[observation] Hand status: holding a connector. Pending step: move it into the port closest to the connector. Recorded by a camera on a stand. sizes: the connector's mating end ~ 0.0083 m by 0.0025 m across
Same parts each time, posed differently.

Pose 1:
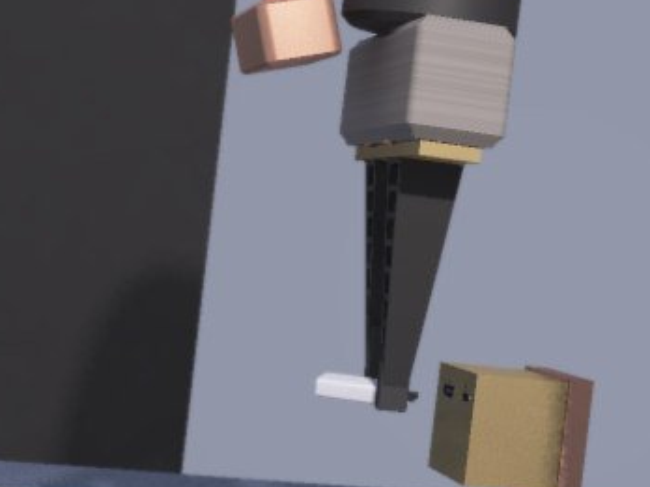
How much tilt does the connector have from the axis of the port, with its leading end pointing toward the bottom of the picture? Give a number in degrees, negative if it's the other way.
3
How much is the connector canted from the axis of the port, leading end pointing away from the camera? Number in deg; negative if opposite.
-30
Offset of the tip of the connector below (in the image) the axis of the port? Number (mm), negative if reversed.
1.6

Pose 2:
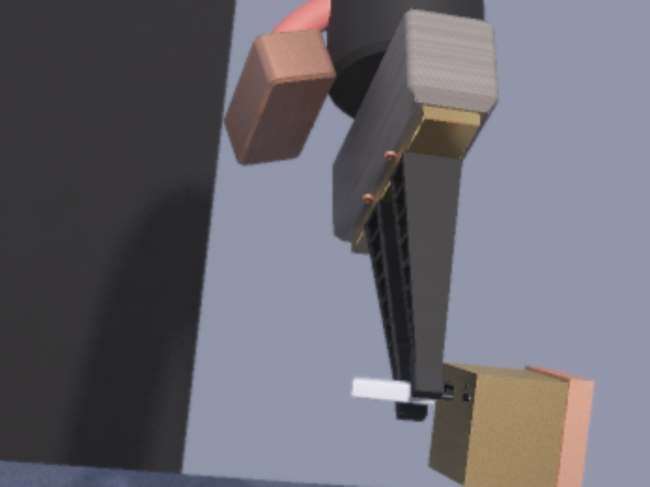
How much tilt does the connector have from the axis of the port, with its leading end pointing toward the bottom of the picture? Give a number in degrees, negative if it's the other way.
0
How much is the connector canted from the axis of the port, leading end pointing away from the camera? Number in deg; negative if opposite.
-17
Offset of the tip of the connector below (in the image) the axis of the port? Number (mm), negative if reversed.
0.0

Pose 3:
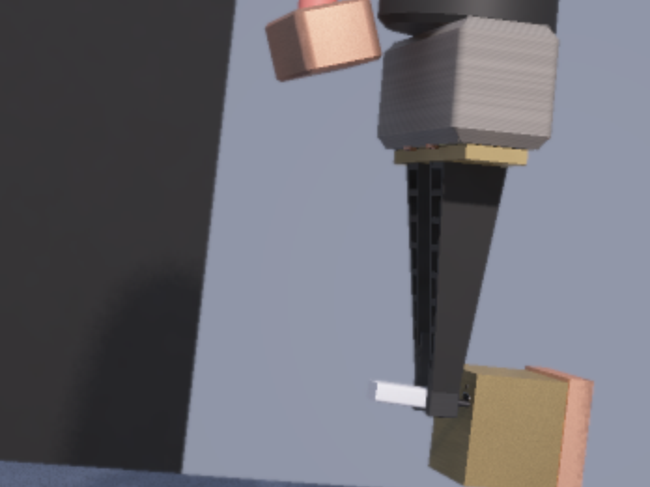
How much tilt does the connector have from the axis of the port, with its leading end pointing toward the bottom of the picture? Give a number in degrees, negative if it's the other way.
3
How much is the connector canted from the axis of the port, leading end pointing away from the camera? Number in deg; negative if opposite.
2
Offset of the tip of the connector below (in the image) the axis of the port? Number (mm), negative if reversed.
2.3
